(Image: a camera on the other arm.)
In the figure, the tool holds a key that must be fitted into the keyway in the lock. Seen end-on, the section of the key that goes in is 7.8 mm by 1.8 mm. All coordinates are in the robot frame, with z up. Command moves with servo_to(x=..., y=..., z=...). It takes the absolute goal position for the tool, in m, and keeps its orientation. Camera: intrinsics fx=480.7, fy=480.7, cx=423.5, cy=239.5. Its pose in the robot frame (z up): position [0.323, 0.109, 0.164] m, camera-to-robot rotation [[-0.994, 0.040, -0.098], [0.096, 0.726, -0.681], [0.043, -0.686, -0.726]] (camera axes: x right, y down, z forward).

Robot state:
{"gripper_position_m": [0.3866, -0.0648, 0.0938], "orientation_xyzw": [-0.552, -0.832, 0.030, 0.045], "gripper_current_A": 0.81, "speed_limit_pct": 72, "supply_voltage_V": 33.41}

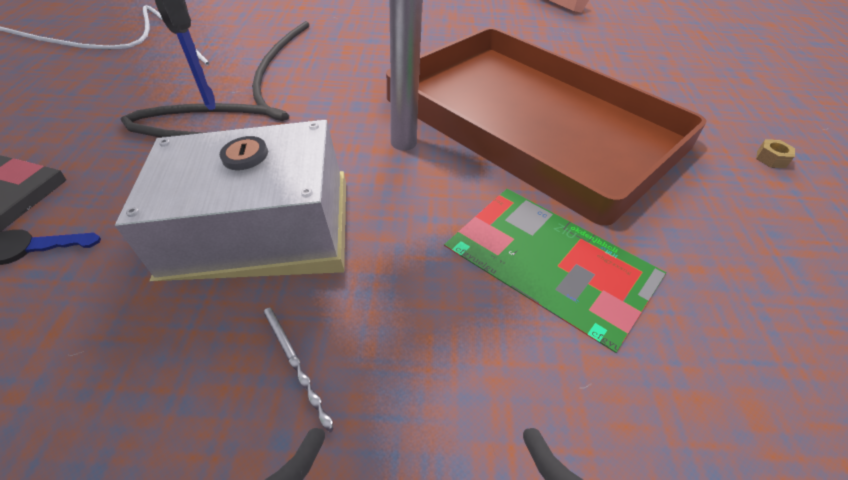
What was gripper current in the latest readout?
0.81 A
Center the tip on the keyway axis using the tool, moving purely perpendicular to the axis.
servo_to(x=0.3834, y=-0.0685, z=0.0941)
